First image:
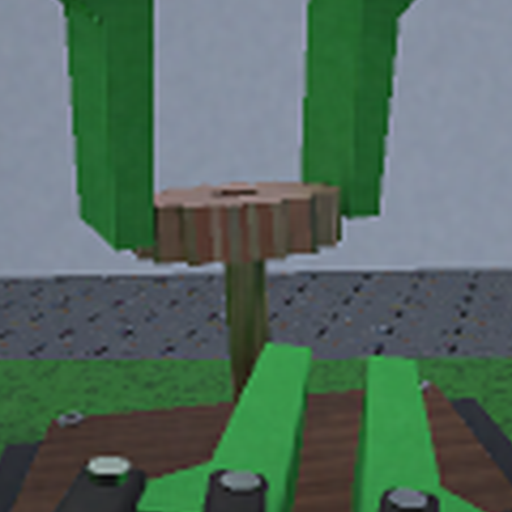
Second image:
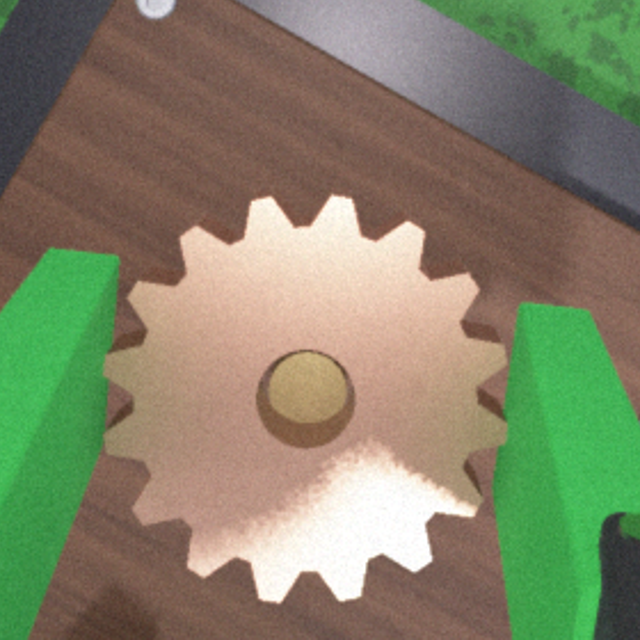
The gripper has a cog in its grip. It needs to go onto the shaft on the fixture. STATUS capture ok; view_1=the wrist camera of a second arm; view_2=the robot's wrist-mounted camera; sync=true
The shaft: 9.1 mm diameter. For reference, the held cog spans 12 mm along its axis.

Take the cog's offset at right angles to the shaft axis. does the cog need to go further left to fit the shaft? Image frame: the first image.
no
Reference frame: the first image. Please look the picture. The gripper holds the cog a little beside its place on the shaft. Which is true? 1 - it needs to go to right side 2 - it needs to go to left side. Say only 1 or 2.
1
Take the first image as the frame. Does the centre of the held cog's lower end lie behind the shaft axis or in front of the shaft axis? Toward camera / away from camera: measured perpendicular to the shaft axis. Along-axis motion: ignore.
Behind
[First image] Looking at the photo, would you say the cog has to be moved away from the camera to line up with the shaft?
No
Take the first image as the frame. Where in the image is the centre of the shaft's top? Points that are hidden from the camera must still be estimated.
[244, 258]
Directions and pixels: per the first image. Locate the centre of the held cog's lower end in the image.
[238, 246]
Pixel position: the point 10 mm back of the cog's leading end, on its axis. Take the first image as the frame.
[235, 200]
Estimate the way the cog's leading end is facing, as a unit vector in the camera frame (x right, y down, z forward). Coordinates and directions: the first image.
[0.05, 0.99, 0.14]
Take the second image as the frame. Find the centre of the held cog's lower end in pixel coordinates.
[308, 376]
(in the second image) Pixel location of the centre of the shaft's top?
[307, 391]
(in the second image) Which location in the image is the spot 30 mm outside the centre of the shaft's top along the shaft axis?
[300, 457]
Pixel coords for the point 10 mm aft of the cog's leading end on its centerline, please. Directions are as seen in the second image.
[306, 395]
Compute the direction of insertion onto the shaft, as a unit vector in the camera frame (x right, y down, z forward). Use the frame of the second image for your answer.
[-0.02, -0.01, 1.00]
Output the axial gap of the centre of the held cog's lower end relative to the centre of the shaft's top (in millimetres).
2.3 mm
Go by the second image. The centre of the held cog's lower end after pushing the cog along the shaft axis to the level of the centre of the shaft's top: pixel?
[308, 372]
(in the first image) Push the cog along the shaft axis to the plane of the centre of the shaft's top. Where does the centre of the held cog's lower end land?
[239, 256]
